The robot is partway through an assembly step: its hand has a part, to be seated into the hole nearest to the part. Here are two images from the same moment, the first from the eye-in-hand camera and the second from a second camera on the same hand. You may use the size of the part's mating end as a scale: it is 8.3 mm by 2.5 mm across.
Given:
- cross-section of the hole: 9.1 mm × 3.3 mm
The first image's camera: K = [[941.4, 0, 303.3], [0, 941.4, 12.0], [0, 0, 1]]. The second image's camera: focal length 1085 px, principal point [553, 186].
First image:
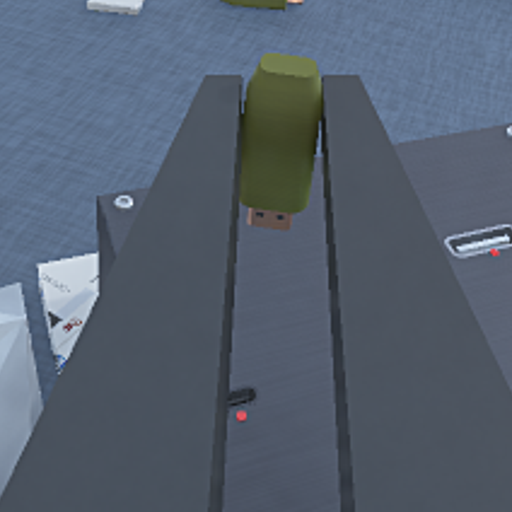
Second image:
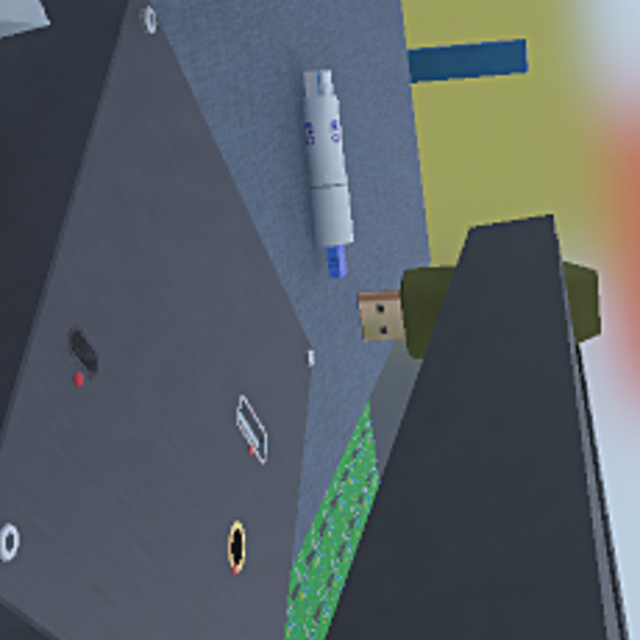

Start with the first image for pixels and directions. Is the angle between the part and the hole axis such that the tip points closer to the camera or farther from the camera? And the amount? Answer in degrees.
farther, 1°
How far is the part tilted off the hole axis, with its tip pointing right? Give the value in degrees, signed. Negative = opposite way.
-1
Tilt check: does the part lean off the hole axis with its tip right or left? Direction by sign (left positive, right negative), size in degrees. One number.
1
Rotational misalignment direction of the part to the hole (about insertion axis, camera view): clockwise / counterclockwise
clockwise
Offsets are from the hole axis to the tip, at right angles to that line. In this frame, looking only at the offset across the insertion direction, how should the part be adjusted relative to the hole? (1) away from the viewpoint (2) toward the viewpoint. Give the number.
2
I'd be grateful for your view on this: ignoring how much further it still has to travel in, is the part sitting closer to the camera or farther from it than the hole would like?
farther
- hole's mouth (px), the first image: [234, 398]
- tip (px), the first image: [269, 224]
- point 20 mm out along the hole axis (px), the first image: [240, 327]
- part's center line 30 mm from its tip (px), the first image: [285, 93]
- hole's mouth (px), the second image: [84, 352]
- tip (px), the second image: [361, 316]
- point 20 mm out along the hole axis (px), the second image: [222, 340]
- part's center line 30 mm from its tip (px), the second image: [560, 304]
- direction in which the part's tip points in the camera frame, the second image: [-1.00, 0.07, 0.04]
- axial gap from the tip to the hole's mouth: 38.2 mm
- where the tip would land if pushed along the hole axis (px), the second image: [110, 337]
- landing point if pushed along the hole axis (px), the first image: [254, 365]
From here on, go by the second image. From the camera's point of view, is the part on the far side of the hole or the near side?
The far side
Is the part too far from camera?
Yes
